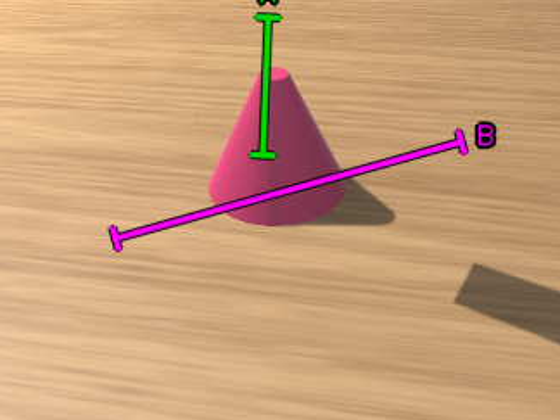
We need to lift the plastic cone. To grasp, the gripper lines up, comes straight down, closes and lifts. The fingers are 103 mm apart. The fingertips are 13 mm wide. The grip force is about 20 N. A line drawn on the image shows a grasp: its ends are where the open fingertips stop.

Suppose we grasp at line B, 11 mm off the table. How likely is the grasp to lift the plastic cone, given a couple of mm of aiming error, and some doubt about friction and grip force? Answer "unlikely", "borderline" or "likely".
unlikely
